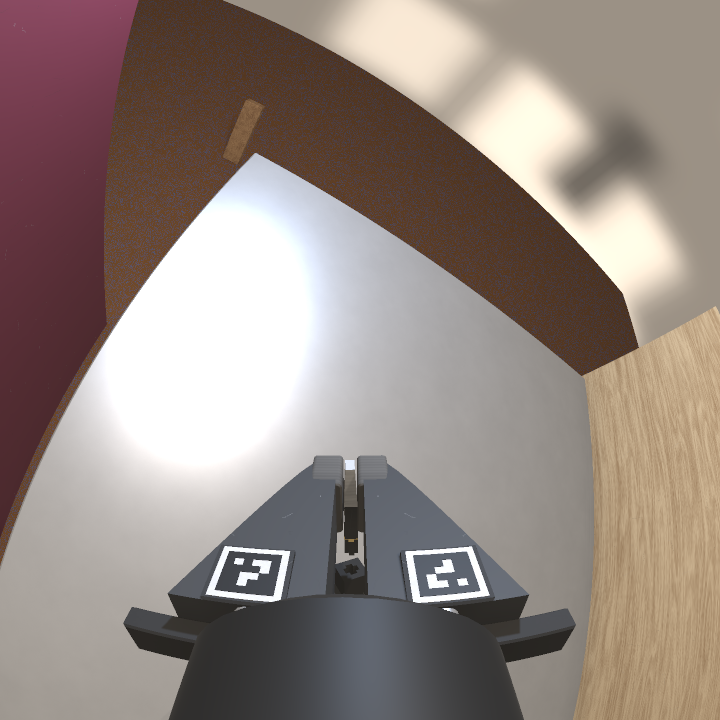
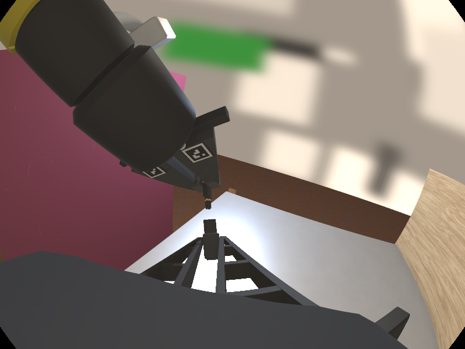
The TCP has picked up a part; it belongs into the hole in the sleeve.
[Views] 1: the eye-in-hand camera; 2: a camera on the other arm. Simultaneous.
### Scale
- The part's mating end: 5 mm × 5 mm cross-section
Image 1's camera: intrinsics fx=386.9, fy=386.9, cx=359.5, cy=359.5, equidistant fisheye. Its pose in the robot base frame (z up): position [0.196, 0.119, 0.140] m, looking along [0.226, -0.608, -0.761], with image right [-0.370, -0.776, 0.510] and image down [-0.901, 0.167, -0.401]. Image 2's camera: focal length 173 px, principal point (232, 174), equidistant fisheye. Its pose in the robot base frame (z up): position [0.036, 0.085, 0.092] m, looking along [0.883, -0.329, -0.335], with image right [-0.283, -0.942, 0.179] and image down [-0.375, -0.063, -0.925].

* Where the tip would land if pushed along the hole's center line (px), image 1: (351, 571)
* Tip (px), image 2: (208, 208)
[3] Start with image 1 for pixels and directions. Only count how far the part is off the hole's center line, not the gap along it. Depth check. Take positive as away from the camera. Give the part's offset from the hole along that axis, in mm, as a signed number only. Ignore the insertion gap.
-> -1
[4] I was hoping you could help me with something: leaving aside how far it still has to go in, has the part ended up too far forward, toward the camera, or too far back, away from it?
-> forward
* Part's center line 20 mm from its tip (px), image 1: (350, 509)
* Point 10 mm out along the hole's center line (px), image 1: (350, 551)
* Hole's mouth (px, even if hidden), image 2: (209, 221)
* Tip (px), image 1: (351, 551)
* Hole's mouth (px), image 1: (351, 569)
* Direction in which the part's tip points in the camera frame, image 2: [0.12, 0.85, -0.52]
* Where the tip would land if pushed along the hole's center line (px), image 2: (209, 220)
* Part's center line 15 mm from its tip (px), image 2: (207, 193)
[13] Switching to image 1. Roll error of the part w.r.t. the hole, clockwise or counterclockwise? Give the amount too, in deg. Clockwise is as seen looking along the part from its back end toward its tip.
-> 22° clockwise
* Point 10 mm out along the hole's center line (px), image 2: (208, 210)
